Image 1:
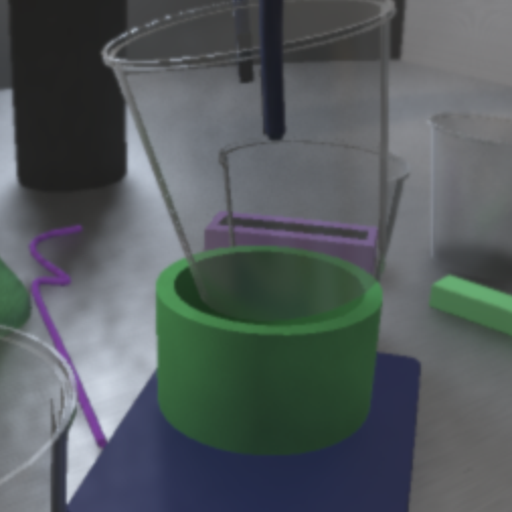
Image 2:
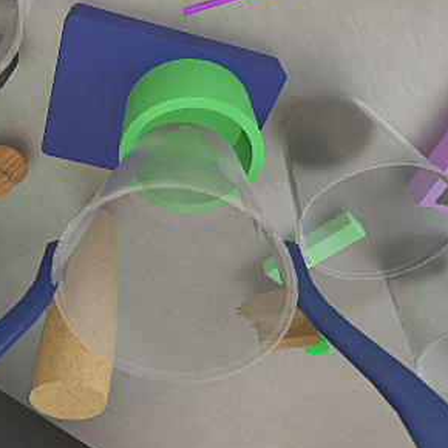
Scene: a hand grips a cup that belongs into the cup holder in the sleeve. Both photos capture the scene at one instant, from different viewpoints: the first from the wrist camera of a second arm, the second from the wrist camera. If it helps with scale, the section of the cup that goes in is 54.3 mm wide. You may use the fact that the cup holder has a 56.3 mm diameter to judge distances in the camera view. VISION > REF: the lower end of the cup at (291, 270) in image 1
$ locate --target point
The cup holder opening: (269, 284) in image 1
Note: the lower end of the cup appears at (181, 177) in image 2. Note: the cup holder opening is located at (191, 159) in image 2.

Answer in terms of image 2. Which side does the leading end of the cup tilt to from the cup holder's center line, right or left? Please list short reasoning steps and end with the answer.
Leading end at (181, 177)
50 mm back along its center line: (175, 245)
If it were straight, that would be at (186, 269)
The difference has a component of 9.2 px left
At about 2.83 px/mm, that's 9.2 / 2.83 = 3.3 mm
Its tail end leans asin(3.3 / 50) = 4° that way, so its leading end points right
Answer: Right

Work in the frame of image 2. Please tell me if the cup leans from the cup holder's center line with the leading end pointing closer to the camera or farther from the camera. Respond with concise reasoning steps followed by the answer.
If it were straight, the cup would be seen about 40° from end-on
It's seen about 28° from end-on
Its tail end leans 40 - 28 = 12° closer to the camera, so its leading end points farther from the camera
Answer: Farther

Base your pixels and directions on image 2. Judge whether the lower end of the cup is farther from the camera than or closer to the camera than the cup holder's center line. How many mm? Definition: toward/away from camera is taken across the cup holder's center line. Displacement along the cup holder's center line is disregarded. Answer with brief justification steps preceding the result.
Image 2: leading end at (181, 177), cup holder at (191, 159)
Image 1: leading end at (291, 270), cup holder at (269, 284)
Let g be the gap along the axis, d the offset away from image 2's camera, and s the offset to the right in image 2
s ≈ -4.9 mm
In image 2 it looks 7.9 mm out along the axis: 0.62 g + 0.79 d + 0.02 s = 7.9
In image 1 it looks 4.4 mm out along the axis: 0.92 g + 0.07 d + 0.38 s = 4.4
Solving: g = 6.4 mm, d = 5.1 mm
Answer: Farther, 5.1 mm
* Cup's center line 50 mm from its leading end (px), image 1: (262, 103)
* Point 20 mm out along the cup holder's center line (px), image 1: (272, 220)
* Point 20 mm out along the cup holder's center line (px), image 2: (193, 189)
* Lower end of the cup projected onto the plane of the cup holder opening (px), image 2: (181, 168)
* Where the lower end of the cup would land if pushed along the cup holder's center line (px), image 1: (289, 290)

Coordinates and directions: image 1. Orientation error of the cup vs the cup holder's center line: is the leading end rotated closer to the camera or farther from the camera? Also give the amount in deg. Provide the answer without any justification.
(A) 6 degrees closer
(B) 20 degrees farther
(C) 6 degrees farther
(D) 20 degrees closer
C
